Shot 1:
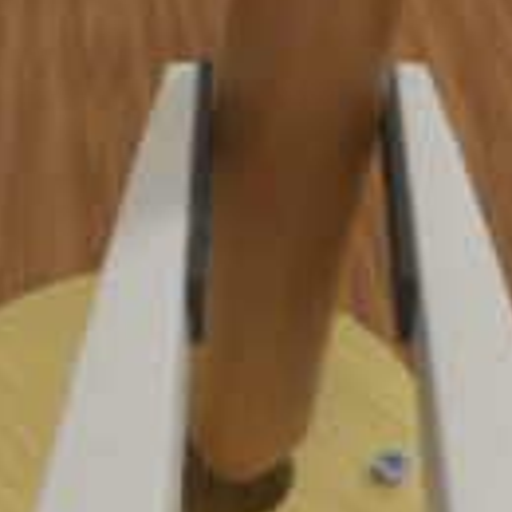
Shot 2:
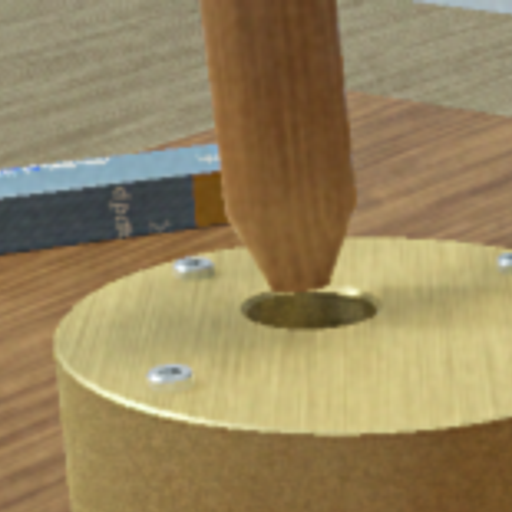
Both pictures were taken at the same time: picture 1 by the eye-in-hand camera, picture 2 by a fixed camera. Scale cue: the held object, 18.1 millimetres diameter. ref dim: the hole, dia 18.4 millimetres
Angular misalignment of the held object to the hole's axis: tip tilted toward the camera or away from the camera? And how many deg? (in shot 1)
2° away

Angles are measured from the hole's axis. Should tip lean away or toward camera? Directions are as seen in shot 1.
toward

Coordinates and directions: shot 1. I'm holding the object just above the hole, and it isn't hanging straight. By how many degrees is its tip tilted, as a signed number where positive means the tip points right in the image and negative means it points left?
-7°

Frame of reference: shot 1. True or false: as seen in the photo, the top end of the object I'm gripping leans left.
False
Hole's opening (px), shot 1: (223, 471)
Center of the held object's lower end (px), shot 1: (236, 458)
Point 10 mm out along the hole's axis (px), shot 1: (222, 425)
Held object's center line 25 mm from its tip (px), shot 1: (257, 339)
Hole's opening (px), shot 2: (311, 306)
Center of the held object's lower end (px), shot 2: (300, 286)
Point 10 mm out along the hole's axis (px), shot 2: (308, 236)
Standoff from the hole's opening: 0.0027 m
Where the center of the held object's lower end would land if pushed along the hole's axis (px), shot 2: (301, 304)
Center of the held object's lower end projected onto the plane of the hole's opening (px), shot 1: (236, 470)

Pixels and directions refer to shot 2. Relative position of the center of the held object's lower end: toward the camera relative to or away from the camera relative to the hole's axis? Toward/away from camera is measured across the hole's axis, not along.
Away

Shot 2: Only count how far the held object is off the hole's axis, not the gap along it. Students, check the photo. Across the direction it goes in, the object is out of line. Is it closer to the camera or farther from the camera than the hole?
Farther

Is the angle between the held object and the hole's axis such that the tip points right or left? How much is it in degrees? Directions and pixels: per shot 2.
4° right

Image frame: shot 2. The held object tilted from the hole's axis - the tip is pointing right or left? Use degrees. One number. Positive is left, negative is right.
-4
